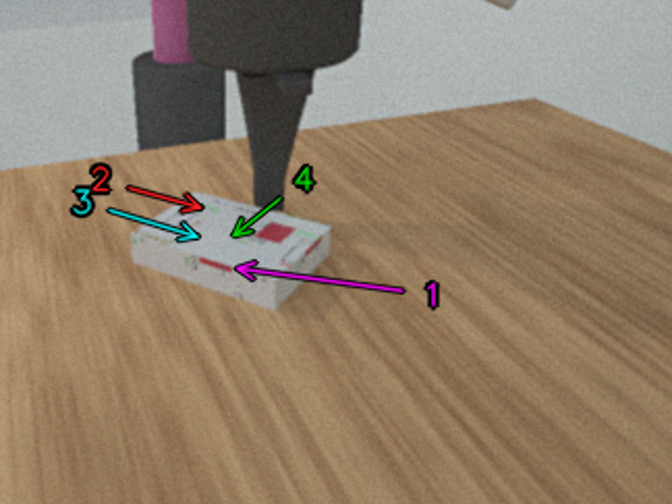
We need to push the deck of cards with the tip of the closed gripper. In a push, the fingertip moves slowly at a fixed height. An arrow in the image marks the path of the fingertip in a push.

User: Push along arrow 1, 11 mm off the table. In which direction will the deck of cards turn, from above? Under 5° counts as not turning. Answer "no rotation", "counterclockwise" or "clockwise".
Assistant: clockwise
